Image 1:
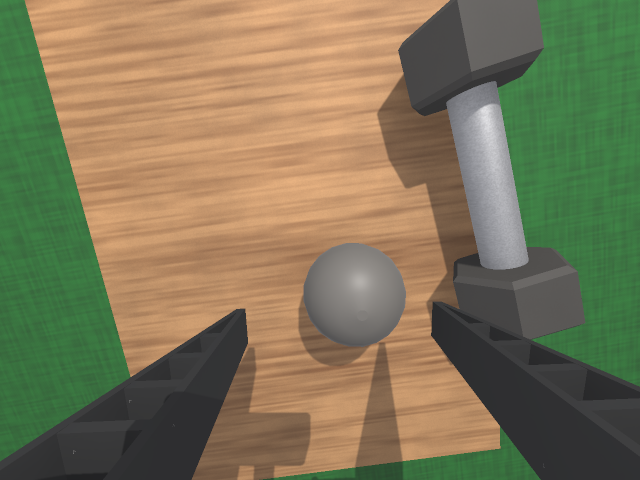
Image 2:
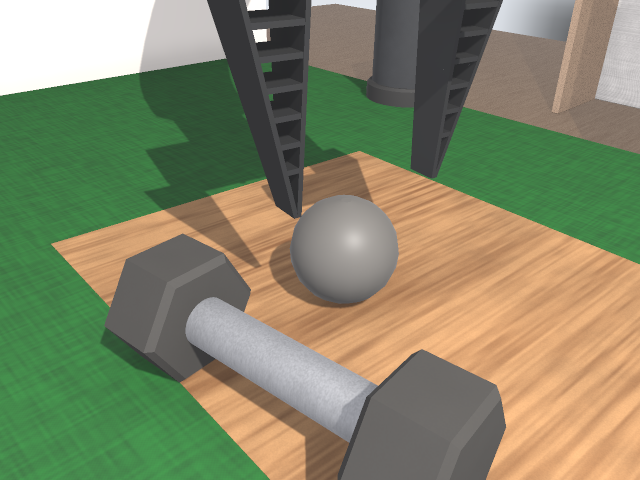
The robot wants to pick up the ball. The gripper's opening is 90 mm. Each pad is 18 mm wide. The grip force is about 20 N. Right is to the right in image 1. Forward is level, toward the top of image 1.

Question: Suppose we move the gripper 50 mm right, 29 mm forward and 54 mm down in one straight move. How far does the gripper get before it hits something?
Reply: About 43 mm

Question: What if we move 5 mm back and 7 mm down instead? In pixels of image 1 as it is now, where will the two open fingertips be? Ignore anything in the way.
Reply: [250, 329] and [425, 322]

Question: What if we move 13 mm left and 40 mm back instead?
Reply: [223, 398] and [400, 391]
